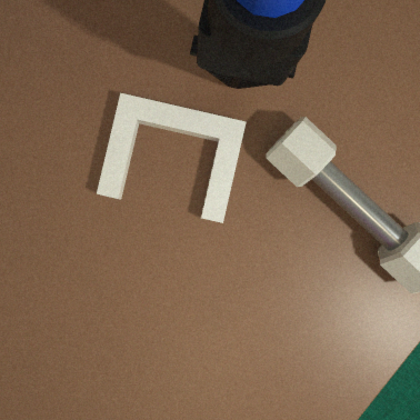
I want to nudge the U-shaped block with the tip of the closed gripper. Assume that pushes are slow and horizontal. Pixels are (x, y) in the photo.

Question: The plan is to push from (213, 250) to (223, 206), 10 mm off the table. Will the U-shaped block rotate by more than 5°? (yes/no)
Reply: yes
